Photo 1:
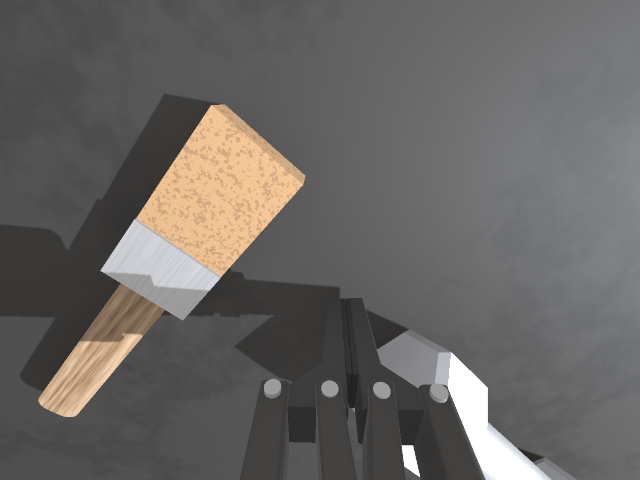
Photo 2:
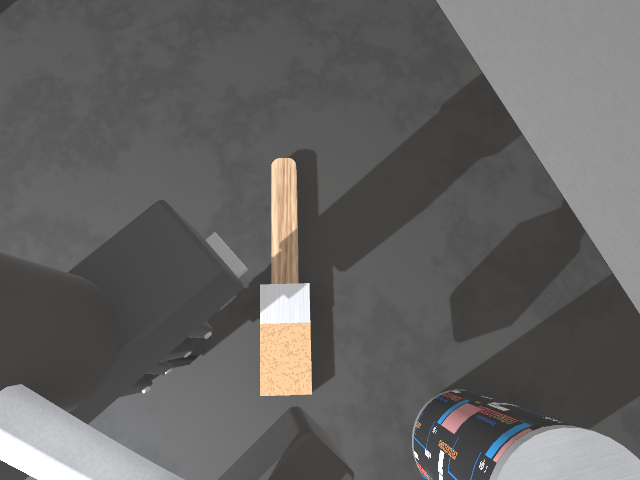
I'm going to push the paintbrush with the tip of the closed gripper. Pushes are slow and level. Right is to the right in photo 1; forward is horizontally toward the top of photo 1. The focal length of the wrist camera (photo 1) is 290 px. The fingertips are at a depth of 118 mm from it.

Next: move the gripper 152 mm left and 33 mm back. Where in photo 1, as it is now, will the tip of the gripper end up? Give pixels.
(13, 367)

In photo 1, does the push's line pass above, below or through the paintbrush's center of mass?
Below it

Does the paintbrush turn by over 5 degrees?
Yes
